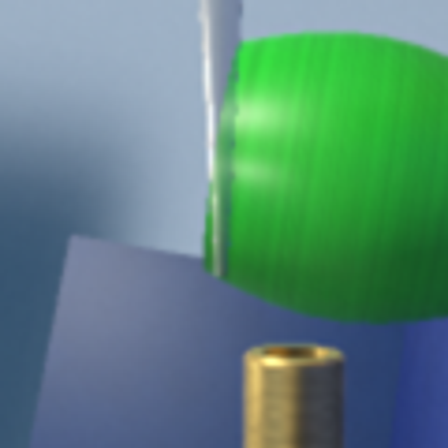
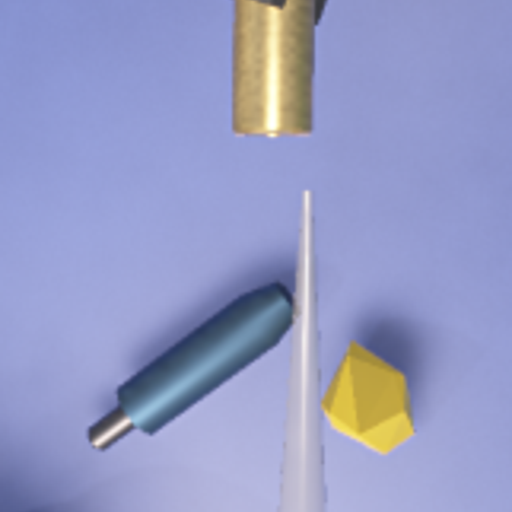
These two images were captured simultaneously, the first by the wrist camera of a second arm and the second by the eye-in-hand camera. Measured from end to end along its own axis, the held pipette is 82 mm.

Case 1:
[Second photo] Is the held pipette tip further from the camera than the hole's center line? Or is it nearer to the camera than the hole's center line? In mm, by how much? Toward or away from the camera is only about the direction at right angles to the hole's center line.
8 mm nearer
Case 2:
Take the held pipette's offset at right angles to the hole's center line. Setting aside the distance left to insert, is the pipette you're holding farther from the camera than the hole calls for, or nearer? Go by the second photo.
Nearer
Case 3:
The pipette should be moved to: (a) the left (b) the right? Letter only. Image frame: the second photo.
a
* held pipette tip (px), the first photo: (221, 274)
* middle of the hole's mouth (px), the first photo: (294, 352)
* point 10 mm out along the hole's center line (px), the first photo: (294, 249)
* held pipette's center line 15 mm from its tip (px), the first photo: (221, 126)
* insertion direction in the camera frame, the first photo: [0.00, 1.00, -0.01]
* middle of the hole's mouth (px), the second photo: (272, 134)
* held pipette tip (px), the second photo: (307, 191)
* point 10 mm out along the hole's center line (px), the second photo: (270, 218)
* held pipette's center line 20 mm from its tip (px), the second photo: (304, 368)
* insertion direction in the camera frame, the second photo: [0.01, -1.00, -0.04]
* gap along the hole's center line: 7 mm
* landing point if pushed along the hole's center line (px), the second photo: (308, 131)
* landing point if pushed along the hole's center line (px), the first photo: (221, 341)
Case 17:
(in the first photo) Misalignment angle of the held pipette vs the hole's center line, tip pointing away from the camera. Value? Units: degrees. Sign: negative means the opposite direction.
0
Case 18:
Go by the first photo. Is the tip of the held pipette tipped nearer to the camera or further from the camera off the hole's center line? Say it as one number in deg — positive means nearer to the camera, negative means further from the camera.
0
